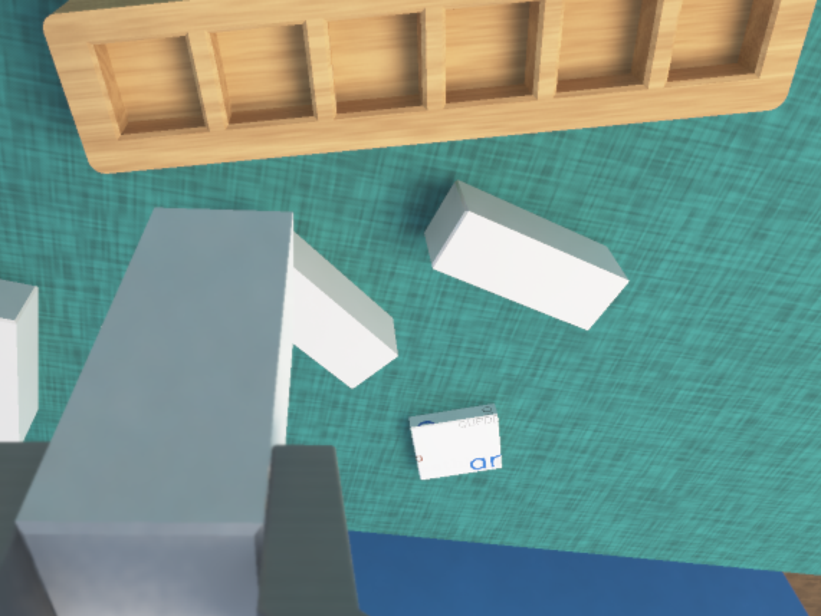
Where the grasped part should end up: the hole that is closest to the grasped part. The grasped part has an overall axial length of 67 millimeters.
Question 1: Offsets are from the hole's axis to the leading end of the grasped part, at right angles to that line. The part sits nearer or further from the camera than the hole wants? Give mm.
Further, 7 mm.
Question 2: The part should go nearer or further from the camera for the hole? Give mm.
Nearer, 7 mm.
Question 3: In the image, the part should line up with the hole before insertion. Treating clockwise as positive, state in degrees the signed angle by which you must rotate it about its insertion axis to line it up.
-8°
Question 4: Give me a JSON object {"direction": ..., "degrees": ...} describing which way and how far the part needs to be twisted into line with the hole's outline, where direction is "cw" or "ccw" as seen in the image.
{"direction": "ccw", "degrees": 8}
